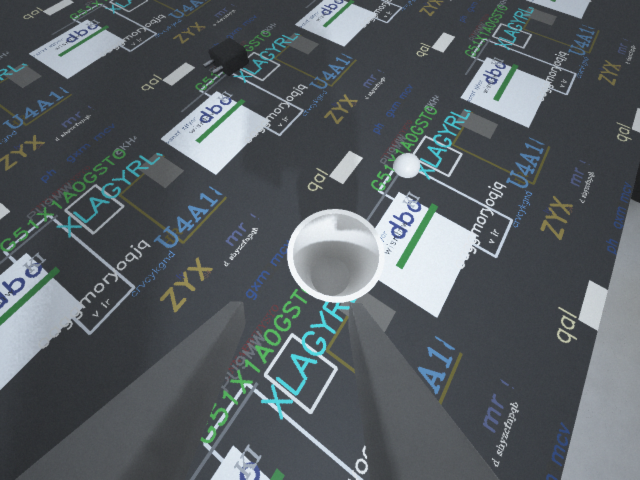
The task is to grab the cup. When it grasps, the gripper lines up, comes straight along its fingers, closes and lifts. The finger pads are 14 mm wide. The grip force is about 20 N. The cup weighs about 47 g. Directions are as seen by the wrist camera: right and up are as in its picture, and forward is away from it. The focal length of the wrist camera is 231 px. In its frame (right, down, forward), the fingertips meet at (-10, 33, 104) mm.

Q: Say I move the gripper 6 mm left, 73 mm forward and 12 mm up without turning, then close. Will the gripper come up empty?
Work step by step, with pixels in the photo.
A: Open fingertips: (268, 267) and (329, 268)
Their height above the table: 53 mm
Way in: a finger hits the cup at (334, 302).
Answer: Yes

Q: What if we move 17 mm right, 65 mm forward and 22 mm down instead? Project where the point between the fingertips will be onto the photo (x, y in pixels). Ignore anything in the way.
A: (328, 315)

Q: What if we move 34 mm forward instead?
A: (302, 295)
